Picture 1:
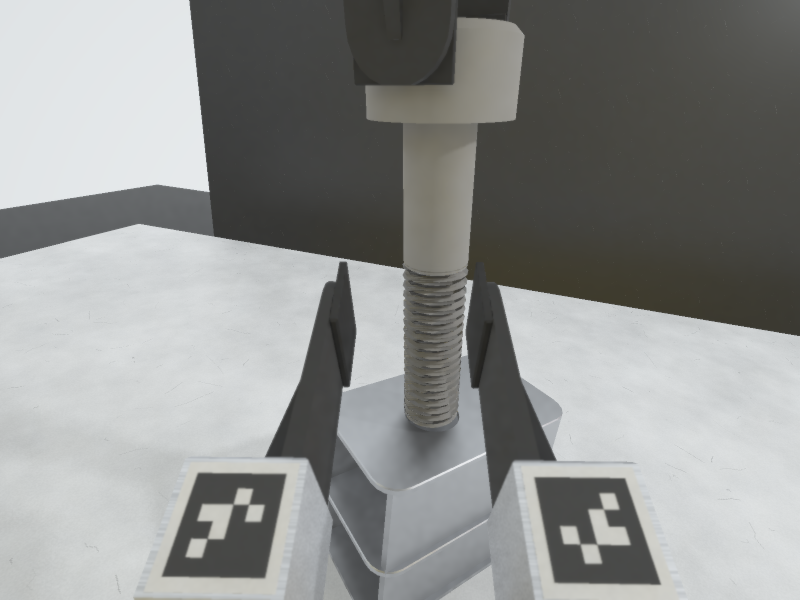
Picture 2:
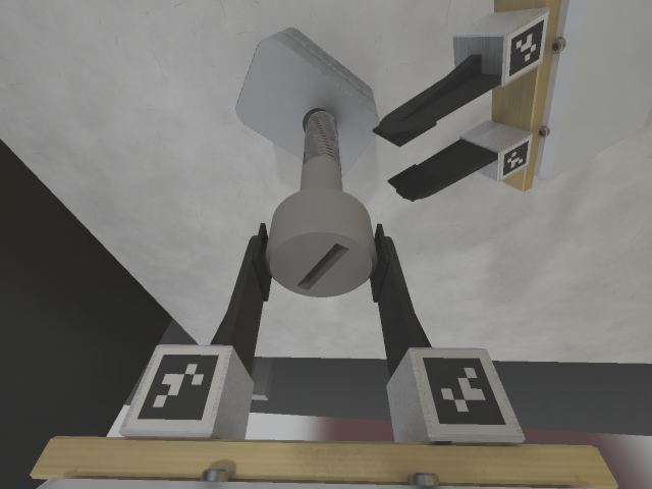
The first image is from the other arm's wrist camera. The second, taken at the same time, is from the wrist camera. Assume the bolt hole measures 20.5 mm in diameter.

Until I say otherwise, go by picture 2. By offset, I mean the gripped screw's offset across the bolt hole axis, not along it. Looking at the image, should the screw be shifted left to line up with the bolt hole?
Yes

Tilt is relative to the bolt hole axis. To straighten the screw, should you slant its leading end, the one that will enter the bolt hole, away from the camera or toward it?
away

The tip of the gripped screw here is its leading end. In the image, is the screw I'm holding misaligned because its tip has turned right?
No

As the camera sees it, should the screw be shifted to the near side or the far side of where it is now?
the far side

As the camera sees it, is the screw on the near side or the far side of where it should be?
the near side
